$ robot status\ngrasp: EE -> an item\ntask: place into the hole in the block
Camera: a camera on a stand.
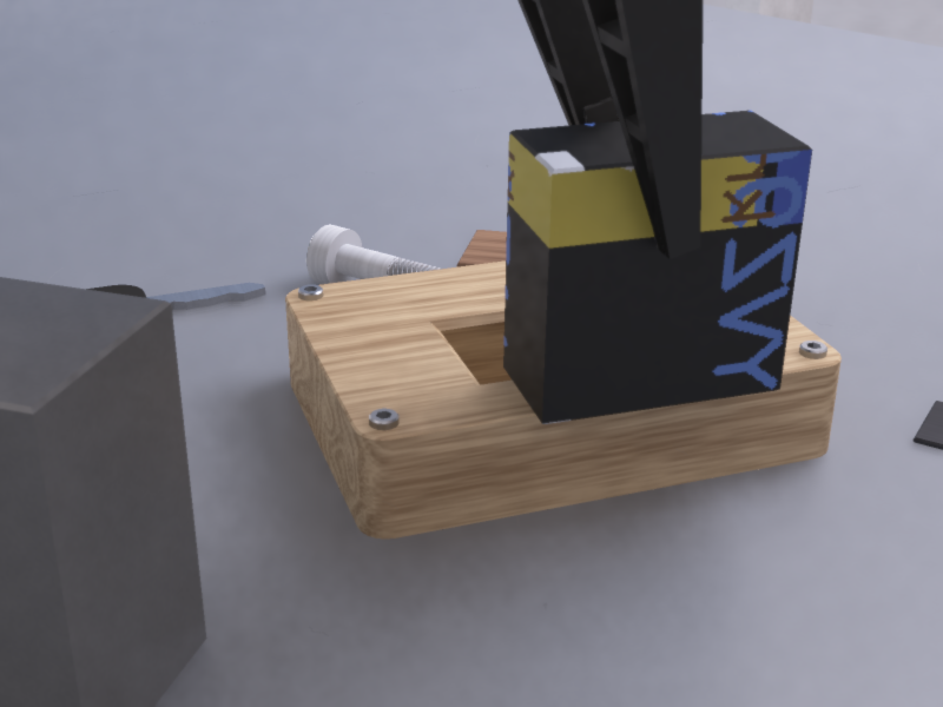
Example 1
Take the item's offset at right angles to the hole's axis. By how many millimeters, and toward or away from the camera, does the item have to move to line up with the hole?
22.0 mm away from the camera.
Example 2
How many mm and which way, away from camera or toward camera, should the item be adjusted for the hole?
22.0 mm away from the camera.
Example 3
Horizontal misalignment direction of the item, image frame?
right
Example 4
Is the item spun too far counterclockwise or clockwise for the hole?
Clockwise
